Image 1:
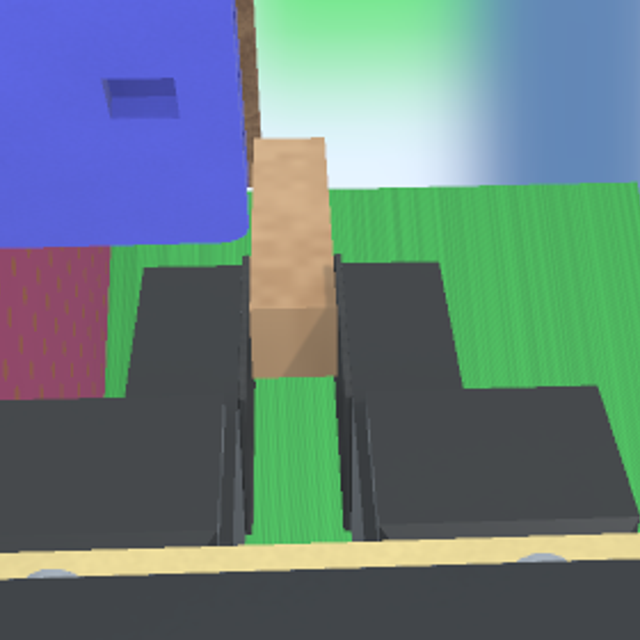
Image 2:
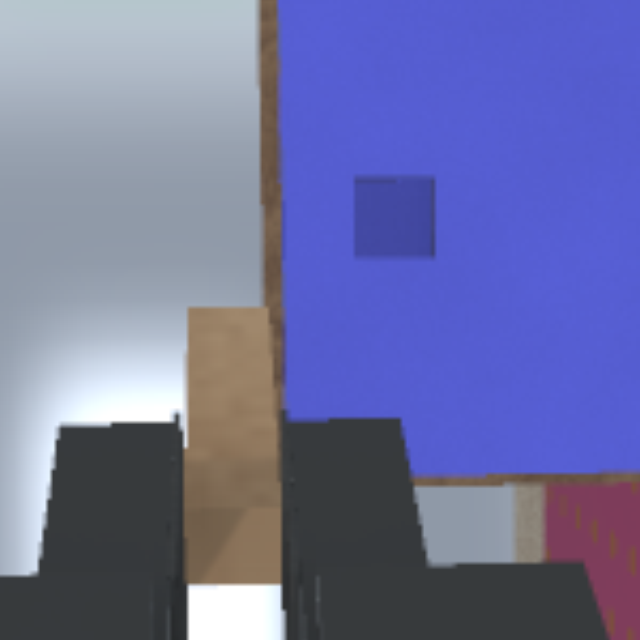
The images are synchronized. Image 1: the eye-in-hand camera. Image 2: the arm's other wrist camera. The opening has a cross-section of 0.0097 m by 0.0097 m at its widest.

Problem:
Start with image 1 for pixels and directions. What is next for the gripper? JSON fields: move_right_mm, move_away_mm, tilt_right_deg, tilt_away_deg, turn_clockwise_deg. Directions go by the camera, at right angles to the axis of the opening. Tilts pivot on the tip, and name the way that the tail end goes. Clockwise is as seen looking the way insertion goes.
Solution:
{"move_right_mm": -18.9, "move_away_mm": 15.9, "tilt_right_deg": 2, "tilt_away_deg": 30, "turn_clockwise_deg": 0}
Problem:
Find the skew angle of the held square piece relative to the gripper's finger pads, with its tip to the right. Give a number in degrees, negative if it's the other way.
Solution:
0
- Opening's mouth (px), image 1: (141, 99)
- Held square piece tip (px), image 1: (290, 169)
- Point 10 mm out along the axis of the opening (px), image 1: (140, 162)
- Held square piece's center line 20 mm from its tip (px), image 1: (292, 257)
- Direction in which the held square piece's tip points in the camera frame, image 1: [-0.06, -0.59, 0.81]
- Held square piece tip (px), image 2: (228, 342)
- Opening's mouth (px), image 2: (394, 217)
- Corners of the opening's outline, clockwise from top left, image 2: (353, 177), (434, 176), (434, 258), (354, 259)
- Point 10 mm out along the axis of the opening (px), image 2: (403, 209)
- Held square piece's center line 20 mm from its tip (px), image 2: (231, 446)
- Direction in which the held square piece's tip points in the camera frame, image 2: [-0.06, -0.59, 0.81]
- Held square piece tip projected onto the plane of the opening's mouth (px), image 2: (230, 344)
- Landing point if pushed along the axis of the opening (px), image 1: (285, 30)
